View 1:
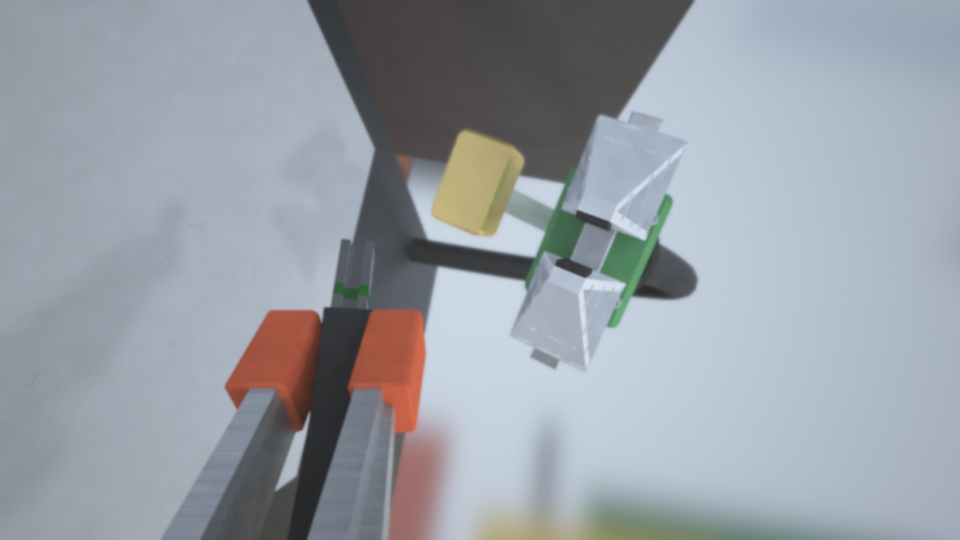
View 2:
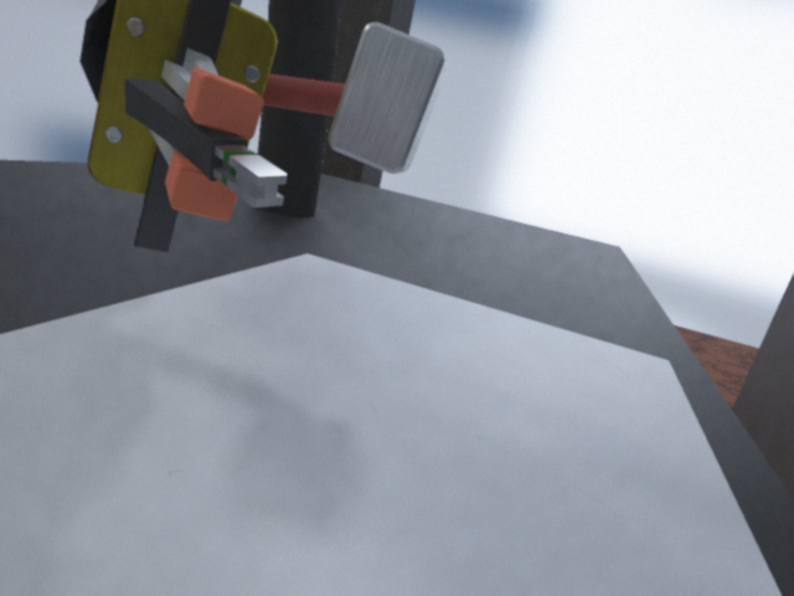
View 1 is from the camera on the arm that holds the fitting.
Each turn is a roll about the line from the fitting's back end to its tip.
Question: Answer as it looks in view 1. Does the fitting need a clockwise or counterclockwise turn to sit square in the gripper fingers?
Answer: Counterclockwise
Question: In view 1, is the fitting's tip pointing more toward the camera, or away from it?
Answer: Away
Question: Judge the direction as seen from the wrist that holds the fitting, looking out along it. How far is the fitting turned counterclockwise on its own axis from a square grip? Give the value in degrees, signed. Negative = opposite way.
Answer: -13
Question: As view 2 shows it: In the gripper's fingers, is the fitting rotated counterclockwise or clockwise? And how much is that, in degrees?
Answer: 13° counterclockwise
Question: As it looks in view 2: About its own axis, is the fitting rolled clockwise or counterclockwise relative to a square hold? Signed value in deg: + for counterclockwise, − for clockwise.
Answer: 13
